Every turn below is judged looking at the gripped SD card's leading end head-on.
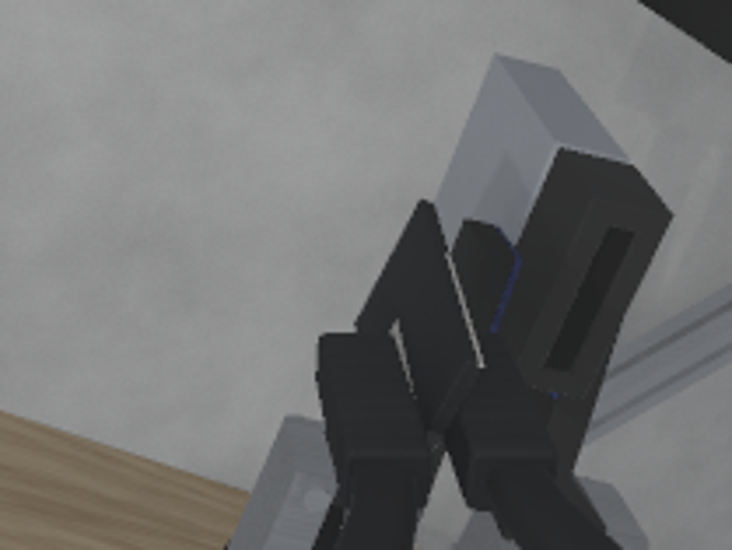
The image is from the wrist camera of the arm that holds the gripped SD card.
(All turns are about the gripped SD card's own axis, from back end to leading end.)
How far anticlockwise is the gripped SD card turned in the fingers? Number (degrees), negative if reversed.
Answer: 19.4

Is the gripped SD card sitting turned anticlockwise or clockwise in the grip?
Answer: Anticlockwise
